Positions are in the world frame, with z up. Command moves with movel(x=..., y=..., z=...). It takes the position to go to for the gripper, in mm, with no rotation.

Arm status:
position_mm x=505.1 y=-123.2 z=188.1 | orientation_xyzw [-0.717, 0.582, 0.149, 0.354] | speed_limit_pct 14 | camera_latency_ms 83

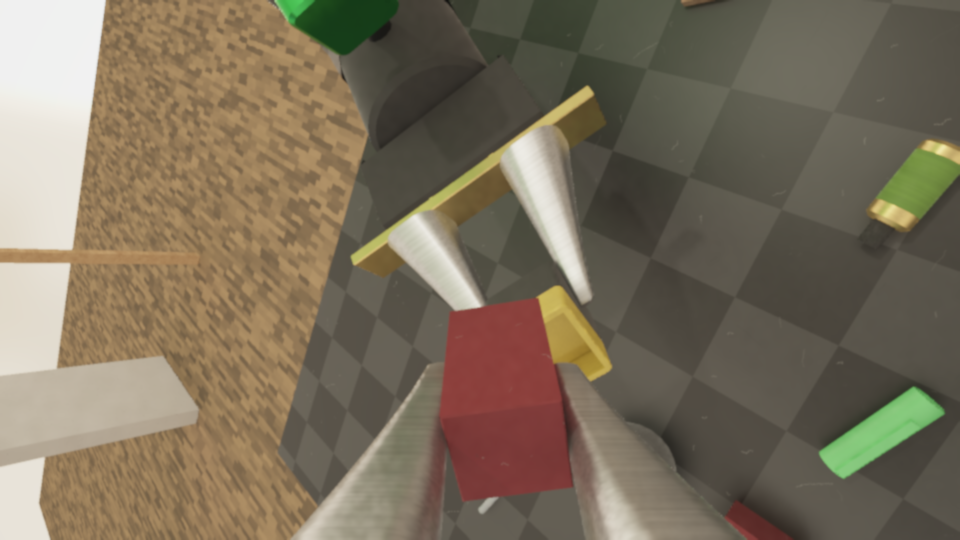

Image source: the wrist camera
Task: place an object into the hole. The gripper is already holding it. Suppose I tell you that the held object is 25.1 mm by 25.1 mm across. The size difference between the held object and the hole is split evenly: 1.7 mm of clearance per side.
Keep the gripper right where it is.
movel(x=505.1, y=-123.2, z=188.1)
